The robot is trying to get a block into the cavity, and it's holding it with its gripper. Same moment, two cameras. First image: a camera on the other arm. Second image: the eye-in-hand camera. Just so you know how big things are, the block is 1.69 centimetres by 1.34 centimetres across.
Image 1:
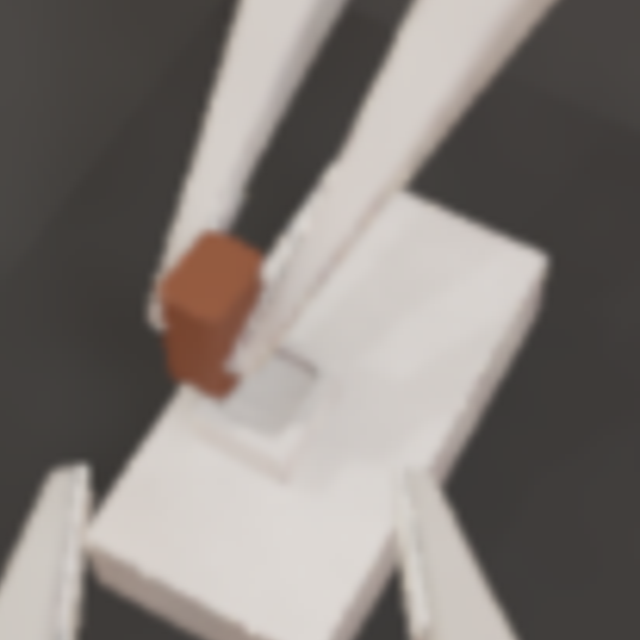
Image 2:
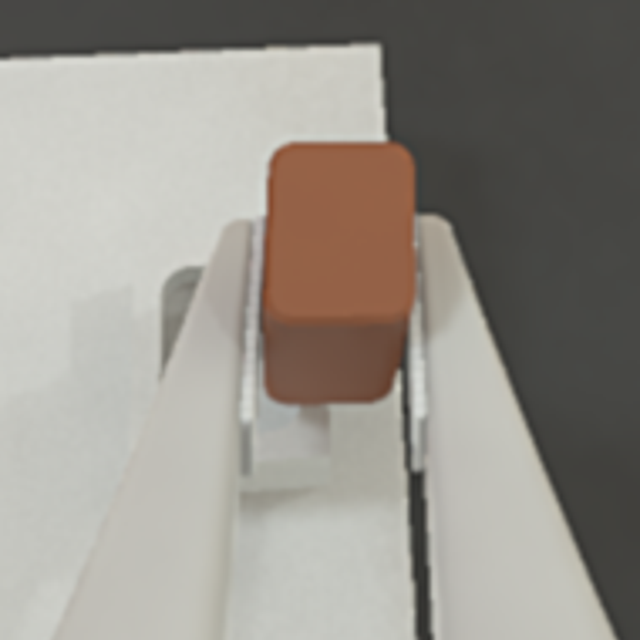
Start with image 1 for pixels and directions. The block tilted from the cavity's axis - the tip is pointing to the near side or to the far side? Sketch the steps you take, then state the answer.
Tip at [219, 357]
20 mm back along its center line: [213, 300]
If it were straight, that would be at [211, 305]
The difference has a component of 4.5 px to the far side
At about 4.88 px/mm, that's 4.5 / 4.88 = 0.9 mm
Its top leans asin(0.9 / 20) = 3° that way, so its tip points to the near side
Answer: Near side
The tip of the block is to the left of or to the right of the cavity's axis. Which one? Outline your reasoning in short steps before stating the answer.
Tip at [219, 357], cavity at [268, 389]
Gap along the axis ≈ 4.3 mm
Pushed straight in, it lands at [220, 368]
Its miss has a component of 44.9 px left
Scale that way ≈ 5.28 px/mm
Offset = 44.9 / 5.28 = 8.5 mm
Answer: Left
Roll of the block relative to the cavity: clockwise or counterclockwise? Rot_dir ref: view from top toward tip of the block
Clockwise
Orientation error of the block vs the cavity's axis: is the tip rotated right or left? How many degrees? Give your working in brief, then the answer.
Tip at [219, 357]
20 mm back along its center line: [213, 300]
If it were straight, that would be at [211, 305]
The difference has a component of 2.7 px right
At about 5.63 px/mm, that's 2.7 / 5.63 = 0.5 mm
Its top leans asin(0.5 / 20) = 1° that way, so its tip points left
Answer: 1° left
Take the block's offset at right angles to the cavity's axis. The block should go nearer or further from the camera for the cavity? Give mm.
Nearer, 5.7 mm.
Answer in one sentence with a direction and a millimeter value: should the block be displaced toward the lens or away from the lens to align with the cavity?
It should be displaced 5.7 mm toward the lens.
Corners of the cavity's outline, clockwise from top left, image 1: [259, 337], [324, 369], [277, 443], [211, 409]
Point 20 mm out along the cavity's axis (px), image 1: [263, 339]
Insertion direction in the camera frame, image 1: [-0.04, 0.60, 0.80]
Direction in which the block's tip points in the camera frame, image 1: [-0.05, 0.64, 0.77]
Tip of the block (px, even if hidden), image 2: [329, 321]
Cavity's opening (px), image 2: [229, 346]
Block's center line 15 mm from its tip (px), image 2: [335, 276]
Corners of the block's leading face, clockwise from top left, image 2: [271, 247], [388, 246], [389, 399], [267, 401]
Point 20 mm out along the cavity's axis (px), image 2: [225, 276]
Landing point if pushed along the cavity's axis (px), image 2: [328, 335]
